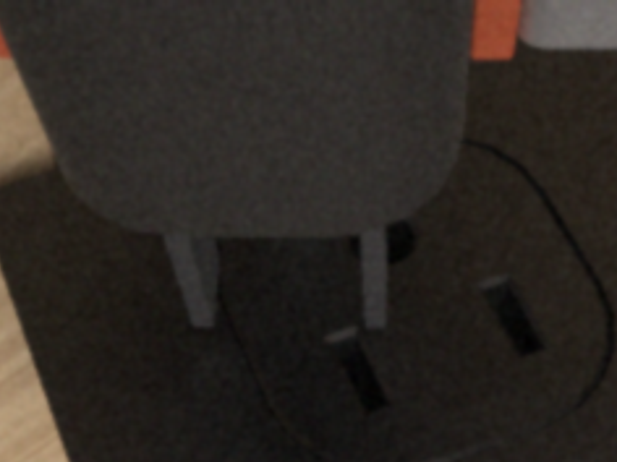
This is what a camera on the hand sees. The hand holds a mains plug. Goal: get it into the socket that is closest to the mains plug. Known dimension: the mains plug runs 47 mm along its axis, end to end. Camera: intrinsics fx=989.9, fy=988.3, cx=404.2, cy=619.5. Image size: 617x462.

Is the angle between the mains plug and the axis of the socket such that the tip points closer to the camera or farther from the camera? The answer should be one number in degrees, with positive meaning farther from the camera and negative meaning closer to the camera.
+3

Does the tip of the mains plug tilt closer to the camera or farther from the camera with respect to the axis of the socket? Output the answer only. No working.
Farther

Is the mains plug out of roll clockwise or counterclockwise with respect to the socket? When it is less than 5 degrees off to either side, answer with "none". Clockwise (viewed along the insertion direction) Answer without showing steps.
Clockwise

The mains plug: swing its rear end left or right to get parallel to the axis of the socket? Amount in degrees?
0 degrees

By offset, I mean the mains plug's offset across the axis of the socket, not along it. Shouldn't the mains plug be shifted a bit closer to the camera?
Yes

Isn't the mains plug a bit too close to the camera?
No

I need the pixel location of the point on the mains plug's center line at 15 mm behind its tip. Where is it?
(270, 75)

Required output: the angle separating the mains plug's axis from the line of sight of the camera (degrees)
39 degrees

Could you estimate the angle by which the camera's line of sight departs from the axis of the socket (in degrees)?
39 degrees

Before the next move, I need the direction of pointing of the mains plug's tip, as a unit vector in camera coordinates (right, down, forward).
[-0.01, 0.31, 0.95]

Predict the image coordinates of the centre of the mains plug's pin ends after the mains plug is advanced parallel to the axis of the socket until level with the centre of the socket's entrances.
(296, 252)

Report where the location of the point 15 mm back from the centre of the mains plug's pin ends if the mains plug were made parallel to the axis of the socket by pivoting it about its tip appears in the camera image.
(269, 65)
